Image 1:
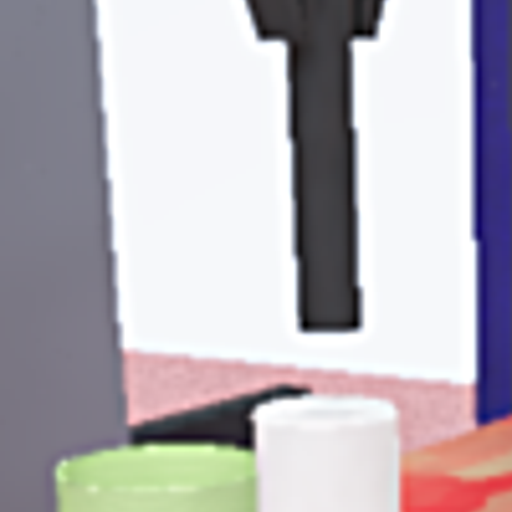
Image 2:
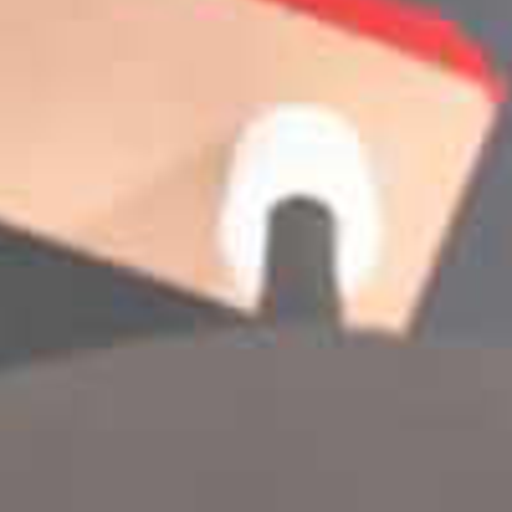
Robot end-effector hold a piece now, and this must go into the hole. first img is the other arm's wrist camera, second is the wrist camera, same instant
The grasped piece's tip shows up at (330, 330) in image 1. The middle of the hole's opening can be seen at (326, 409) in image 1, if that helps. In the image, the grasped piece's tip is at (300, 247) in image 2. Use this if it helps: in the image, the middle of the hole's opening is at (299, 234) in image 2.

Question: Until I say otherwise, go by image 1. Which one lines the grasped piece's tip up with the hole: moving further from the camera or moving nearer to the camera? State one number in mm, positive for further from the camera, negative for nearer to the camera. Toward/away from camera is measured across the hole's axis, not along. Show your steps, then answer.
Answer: Image 1: tip at (330, 330), hole at (326, 409)
Image 2: tip at (300, 247), hole at (299, 234)
Let g be the gap along the axis, d the offset away from image 1's camera, and s the offset to the right in image 1
s ≈ 0.9 mm
In image 1 it looks 10.2 mm out along the axis: 0.98 g + 0.19 d = 10.2
In image 2 it looks 0.1 mm across the axis (right is positive): -0.71 d - 0.7 s = 0.1
Solving: g = 10.6 mm, d = -1.0 mm
Final answer: 1.0
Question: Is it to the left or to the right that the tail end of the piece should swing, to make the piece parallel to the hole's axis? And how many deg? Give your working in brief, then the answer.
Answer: Tip at (330, 330)
30 mm back along its center line: (320, 90)
If it were straight, that would be at (320, 90)
The difference has a component of 0.0 px to the right
At about 7.96 px/mm, that's 0.0 / 7.96 = 0.0 mm
Its tail end leans asin(0.0 / 30) = 0° that way
Final answer: 0°
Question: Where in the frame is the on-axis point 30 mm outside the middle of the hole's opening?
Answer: (316, 176)
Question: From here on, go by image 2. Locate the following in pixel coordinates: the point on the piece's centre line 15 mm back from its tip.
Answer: (300, 287)
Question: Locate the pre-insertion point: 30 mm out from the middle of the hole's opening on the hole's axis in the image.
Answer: (299, 314)
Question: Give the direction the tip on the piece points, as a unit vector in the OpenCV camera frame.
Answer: [-0.04, -0.18, 0.98]
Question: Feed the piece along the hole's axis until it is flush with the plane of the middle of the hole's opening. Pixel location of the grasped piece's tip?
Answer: (300, 222)
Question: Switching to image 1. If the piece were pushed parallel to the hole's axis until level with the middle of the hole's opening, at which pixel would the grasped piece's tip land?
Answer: (333, 410)
